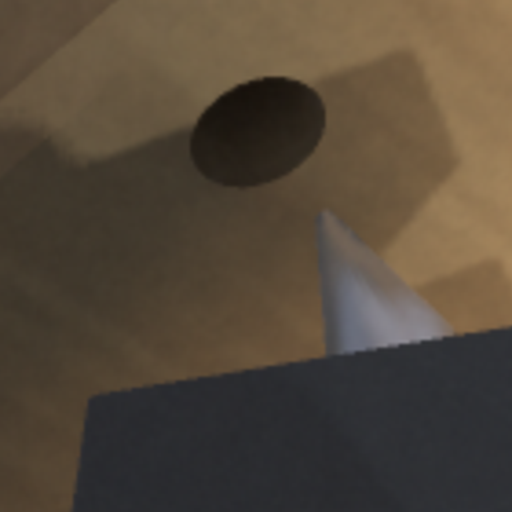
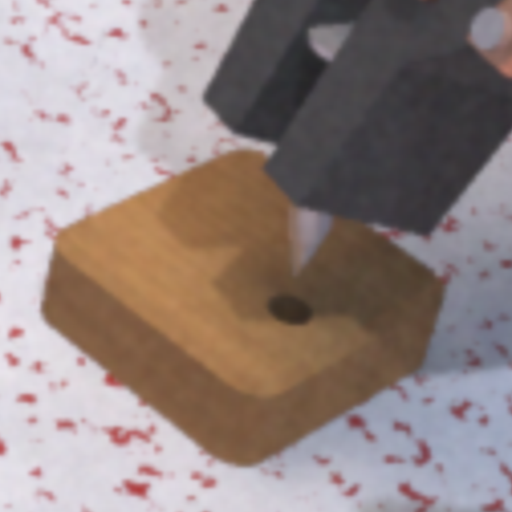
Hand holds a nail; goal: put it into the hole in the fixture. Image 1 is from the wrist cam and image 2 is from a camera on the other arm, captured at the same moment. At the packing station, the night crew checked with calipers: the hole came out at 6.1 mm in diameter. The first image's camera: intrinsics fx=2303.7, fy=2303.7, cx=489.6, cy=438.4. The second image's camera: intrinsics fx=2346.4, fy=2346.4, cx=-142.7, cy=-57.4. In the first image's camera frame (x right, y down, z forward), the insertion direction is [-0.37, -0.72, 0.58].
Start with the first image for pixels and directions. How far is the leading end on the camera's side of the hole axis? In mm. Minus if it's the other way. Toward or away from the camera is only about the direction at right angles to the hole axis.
0
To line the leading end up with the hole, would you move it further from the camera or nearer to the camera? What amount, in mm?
0 mm
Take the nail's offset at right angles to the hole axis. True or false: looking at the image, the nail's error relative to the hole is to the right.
True
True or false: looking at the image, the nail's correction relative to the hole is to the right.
False
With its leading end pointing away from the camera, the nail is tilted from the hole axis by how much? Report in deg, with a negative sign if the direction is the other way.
-2
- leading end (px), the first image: [324, 217]
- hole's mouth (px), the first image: [258, 133]
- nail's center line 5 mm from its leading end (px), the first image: [365, 304]
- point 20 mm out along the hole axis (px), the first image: [427, 475]
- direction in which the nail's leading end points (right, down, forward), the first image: [-0.37, -0.75, 0.55]
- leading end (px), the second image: [295, 274]
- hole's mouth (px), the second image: [289, 310]
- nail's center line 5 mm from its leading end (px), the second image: [303, 242]
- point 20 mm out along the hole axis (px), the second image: [324, 185]
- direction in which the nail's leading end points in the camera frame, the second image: [-0.12, 0.87, 0.47]
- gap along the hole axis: 6 mm
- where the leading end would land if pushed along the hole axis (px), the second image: [284, 312]
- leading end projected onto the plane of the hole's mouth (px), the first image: [275, 120]
